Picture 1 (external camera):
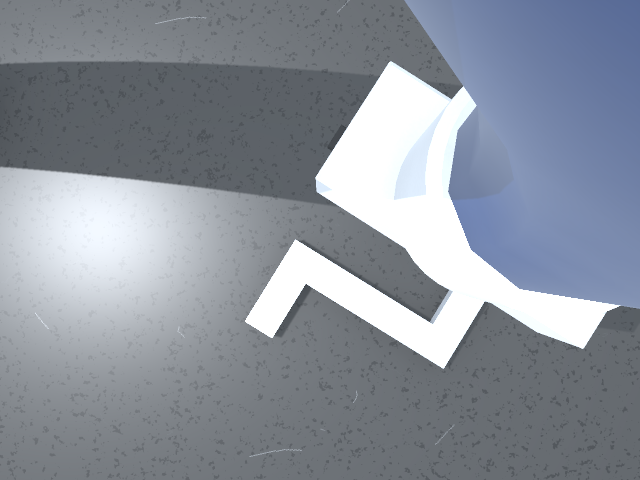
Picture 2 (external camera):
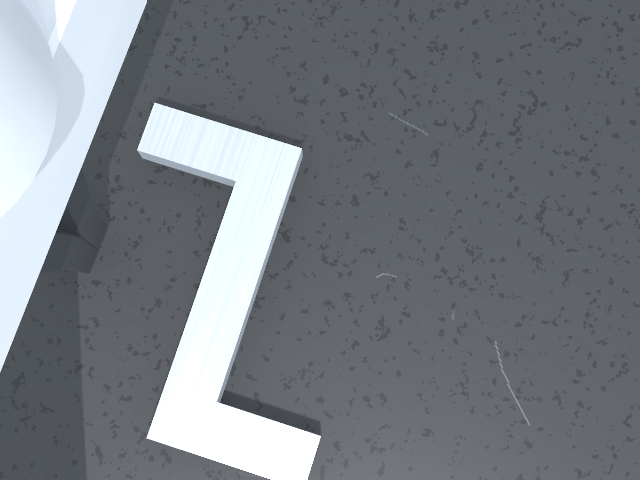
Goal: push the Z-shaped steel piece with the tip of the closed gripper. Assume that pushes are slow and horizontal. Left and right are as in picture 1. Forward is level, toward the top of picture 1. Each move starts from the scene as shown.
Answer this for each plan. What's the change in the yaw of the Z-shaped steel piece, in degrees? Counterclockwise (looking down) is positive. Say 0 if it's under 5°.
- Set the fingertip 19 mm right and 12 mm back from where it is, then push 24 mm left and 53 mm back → -17
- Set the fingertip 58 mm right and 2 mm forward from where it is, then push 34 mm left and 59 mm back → -18
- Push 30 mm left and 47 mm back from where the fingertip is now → 0
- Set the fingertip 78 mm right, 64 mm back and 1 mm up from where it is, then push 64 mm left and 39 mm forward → 15
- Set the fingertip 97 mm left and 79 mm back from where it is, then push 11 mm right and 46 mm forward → -17
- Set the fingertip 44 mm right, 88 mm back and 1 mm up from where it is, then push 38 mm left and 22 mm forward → 0
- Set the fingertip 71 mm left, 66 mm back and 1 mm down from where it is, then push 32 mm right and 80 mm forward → -44
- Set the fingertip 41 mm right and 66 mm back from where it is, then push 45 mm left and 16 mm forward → 0
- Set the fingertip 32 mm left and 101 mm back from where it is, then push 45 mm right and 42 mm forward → 16
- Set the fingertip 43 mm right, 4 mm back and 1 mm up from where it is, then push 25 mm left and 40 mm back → -14
